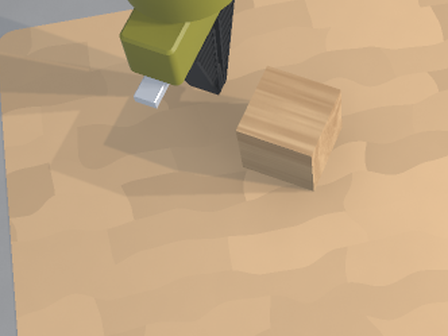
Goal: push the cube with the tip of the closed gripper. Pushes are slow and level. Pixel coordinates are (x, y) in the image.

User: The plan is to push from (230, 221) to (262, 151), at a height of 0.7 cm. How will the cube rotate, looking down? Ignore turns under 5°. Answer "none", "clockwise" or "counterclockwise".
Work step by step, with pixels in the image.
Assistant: In the image, it goes mostly up.
The center of mass is at (290, 129). Projected to the push's height, it's at (292, 140).
The push's line passes left of the center of mass.
Pushing up, left of the center of mass, turns it clockwise.
Answer: clockwise
